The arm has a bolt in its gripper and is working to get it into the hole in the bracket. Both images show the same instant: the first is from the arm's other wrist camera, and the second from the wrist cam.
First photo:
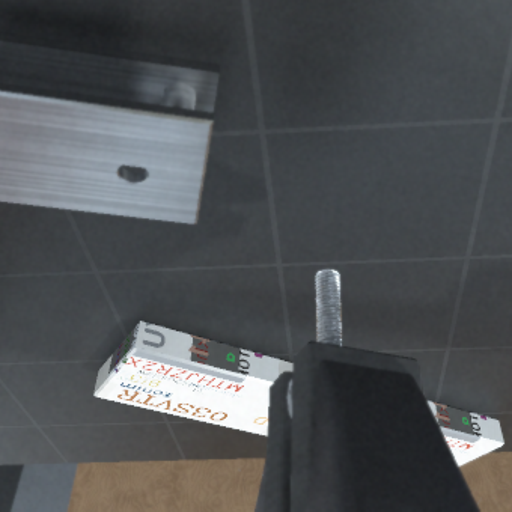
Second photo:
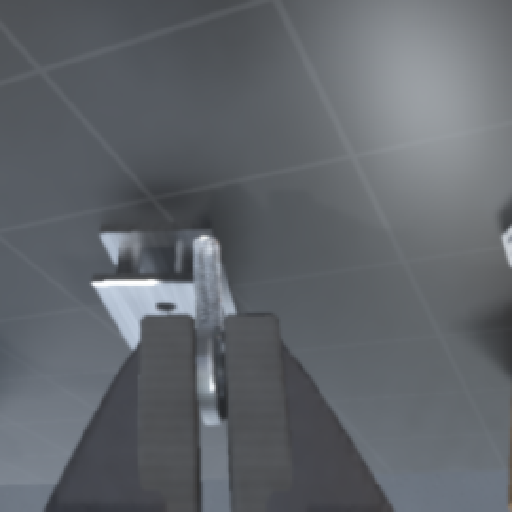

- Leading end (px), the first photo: x=327, y=274
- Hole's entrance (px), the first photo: x=133, y=174
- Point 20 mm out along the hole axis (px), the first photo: x=104, y=293
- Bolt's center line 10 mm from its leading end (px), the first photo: x=329, y=333
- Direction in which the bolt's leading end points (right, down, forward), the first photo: [0.02, -0.71, 0.70]
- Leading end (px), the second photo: x=206, y=242
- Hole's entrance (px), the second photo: x=165, y=307
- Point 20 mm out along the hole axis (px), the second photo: x=158, y=415
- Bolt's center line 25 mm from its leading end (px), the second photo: x=212, y=415
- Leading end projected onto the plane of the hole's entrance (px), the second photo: x=206, y=217
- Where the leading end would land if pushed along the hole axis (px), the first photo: x=326, y=251
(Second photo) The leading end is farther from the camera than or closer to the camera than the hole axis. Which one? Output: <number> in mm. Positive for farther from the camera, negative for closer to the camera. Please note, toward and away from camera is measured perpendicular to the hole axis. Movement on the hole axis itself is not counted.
-34.8
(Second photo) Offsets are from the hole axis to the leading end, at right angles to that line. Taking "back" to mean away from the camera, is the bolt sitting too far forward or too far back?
too far forward
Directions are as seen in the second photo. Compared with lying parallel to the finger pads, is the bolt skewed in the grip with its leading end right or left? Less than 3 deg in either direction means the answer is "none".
none
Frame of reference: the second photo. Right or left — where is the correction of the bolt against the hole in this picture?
Left
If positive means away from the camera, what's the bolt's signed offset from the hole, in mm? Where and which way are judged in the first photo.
+16.5 mm
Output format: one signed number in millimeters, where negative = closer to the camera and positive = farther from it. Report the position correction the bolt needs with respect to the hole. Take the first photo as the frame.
-16.5
